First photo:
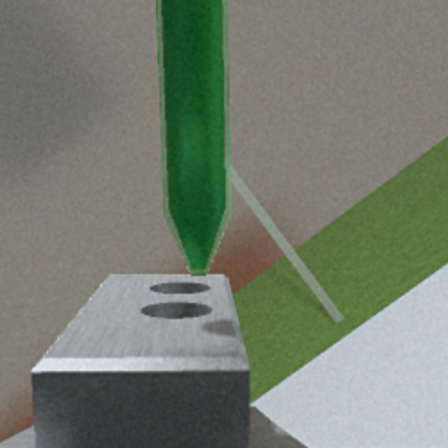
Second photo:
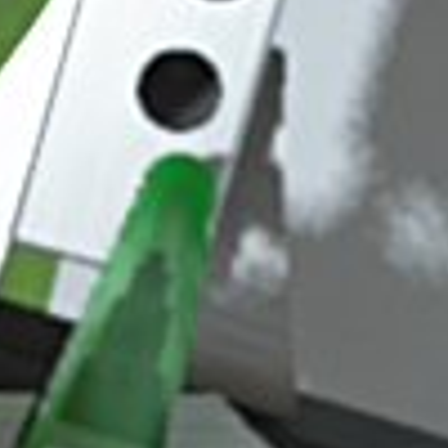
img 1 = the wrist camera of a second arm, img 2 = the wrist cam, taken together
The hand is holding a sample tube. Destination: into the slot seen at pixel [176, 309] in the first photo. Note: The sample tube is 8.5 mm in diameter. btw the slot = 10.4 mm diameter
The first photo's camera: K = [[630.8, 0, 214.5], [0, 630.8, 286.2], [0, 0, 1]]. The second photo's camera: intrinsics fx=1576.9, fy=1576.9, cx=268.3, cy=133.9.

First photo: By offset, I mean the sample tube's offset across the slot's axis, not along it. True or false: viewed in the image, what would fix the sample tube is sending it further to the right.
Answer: False
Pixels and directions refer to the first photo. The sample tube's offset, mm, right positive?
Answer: 3.0 mm
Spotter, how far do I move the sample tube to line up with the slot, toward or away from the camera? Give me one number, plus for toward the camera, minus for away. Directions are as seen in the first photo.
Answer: -8.4 mm
